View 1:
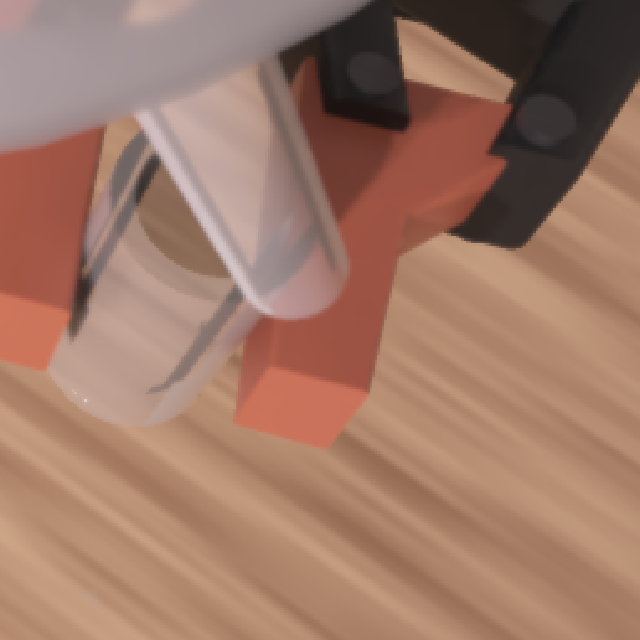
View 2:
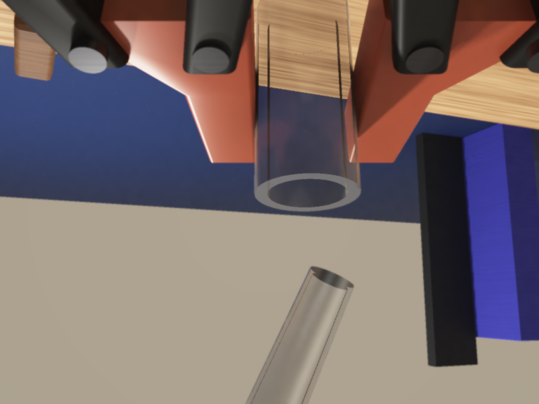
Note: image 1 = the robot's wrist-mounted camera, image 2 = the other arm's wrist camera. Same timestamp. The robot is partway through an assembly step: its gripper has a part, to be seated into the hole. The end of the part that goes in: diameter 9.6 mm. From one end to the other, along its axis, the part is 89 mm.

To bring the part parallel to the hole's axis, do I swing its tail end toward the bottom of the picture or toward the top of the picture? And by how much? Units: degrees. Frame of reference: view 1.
Down, 4 degrees

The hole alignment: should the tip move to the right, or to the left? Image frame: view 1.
Left

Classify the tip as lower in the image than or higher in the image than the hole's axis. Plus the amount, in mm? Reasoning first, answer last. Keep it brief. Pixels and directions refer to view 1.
Tip at (292, 267), hole at (213, 204)
Gap along the axis ≈ 11.1 mm
Pushed straight in, it lands at (251, 319)
Its miss has a component of 116.2 px toward the bottom of the picture
Scale that way ≈ 12.2 px/mm
Offset = 116.2 / 12.2 = 9.5 mm
=> Lower, 9.5 mm

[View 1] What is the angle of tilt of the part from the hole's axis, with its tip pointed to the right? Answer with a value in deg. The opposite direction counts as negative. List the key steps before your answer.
Tip at (292, 267)
30 mm back along its center line: (199, 73)
If it were straight, that would be at (436, 83)
The difference has a component of 216.4 px to the left
At about 17.05 px/mm, that's 216.4 / 17.05 = 12.7 mm
Its tail end leans asin(12.7 / 30) = 25° that way, so its tip points to the right
=> 25
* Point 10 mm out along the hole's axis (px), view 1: (245, 152)
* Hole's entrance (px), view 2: (307, 194)
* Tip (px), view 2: (332, 277)
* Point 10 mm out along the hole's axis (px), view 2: (309, 257)
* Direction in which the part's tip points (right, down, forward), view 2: [0.43, -0.87, 0.26]
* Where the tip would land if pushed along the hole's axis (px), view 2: (329, 212)

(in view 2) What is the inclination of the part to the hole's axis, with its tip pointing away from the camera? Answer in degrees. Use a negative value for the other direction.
0
